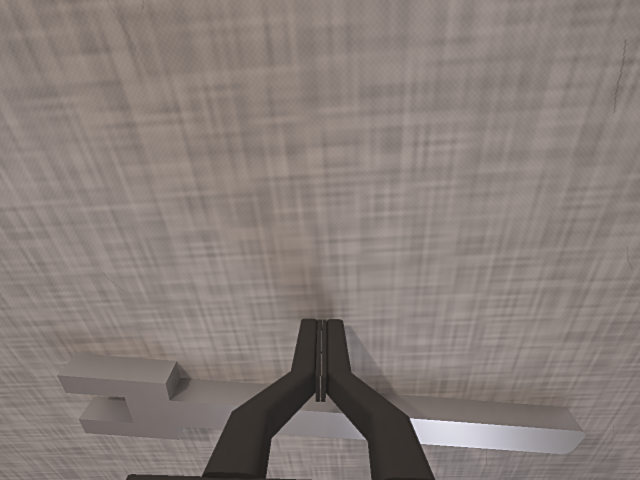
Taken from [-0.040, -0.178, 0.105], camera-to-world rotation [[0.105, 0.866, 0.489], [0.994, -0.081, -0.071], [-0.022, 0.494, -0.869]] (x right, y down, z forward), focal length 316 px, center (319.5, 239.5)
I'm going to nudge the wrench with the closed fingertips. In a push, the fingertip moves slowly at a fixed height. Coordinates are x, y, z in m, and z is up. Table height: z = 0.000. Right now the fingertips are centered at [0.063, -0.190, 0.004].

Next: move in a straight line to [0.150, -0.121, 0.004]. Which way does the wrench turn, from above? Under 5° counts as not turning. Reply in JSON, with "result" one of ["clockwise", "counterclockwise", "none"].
{"result": "clockwise"}

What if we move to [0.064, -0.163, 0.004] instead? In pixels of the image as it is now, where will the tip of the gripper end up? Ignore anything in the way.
[384, 328]

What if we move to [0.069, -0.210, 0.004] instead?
[280, 343]
